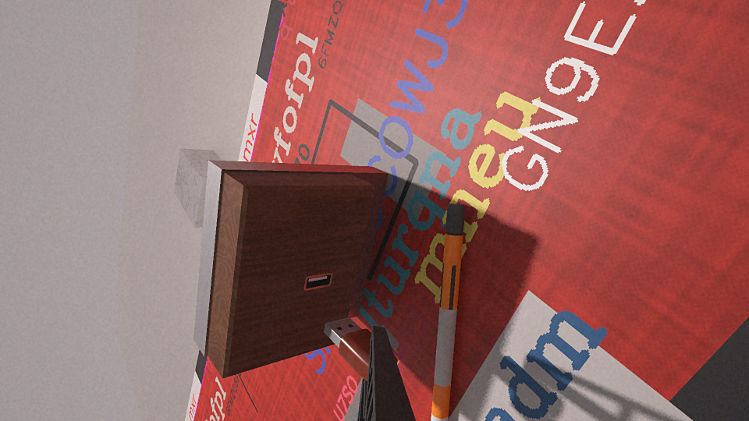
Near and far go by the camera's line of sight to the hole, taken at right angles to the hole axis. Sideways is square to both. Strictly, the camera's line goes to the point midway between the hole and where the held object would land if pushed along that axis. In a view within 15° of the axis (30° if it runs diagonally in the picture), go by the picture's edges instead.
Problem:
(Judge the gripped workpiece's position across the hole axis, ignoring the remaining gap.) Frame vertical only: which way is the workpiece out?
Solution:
Toward the bottom

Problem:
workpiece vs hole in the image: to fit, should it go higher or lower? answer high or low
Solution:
high

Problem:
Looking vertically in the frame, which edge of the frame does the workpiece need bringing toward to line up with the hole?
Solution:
The top edge

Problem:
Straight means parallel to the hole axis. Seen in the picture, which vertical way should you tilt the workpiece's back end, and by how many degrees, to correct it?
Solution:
Up, 2°

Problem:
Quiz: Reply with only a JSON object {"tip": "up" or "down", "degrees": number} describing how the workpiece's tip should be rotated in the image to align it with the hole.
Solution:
{"tip": "down", "degrees": 2}

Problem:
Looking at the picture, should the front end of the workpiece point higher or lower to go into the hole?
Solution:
lower
